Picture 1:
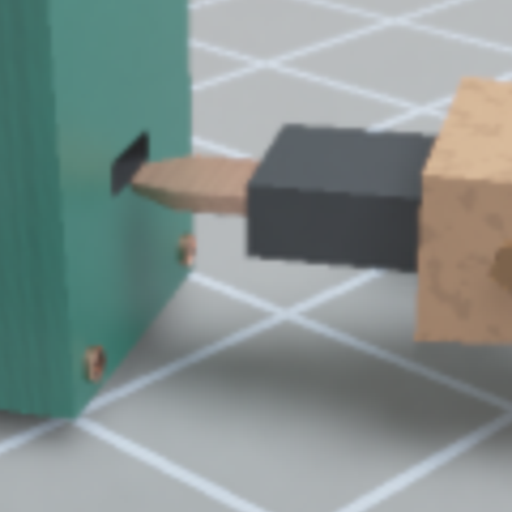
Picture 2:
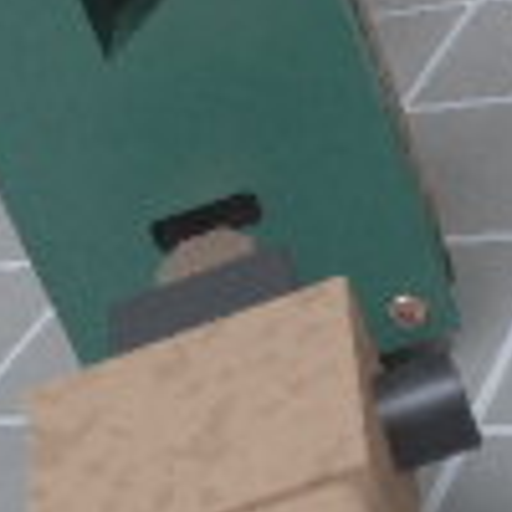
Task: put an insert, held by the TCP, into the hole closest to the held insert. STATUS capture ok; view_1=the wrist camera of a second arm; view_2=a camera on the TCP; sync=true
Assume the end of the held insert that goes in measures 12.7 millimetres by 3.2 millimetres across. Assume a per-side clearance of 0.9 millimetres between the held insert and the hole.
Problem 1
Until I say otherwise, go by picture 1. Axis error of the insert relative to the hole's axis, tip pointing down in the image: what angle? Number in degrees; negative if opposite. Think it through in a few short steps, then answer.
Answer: Tip at (138, 178)
30 mm back along its center line: (364, 196)
If it were straight, that would be at (362, 202)
The difference has a component of 5.5 px up in the image
At about 8.03 px/mm, that's 5.5 / 8.03 = 0.7 mm
Its back end leans asin(0.7 / 30) = 1° that way, so its tip points down in the image
Answer: 1

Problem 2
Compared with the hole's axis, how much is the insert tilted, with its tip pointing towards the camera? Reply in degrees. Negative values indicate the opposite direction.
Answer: 3
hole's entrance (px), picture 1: (130, 163)
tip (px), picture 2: (205, 239)
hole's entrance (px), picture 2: (206, 222)
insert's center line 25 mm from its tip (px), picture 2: (213, 342)
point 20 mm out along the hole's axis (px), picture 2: (204, 304)
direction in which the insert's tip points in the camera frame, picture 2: [-0.02, -0.41, 0.91]
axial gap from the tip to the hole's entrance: 1.3 mm
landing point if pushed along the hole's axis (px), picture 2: (205, 234)
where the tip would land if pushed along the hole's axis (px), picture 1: (128, 177)

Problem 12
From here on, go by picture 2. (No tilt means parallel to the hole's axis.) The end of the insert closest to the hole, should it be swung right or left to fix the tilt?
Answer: It should be swung right.

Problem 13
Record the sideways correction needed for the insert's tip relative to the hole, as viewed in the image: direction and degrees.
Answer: Right, 3°

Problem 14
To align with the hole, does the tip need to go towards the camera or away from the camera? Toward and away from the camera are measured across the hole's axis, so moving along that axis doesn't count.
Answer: towards

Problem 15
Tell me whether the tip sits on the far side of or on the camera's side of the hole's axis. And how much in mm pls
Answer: 1.8 mm to the far side
